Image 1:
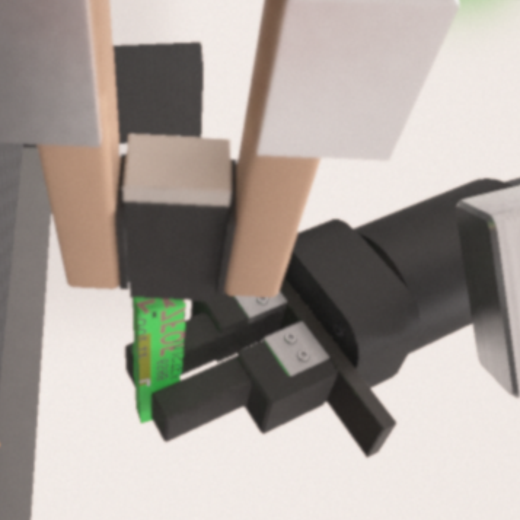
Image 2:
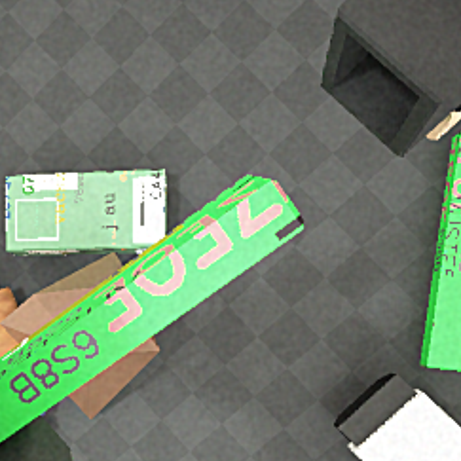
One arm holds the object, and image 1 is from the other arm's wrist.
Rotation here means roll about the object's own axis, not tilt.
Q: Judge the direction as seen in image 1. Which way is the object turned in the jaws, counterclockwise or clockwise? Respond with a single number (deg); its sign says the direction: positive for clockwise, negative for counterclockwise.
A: 9
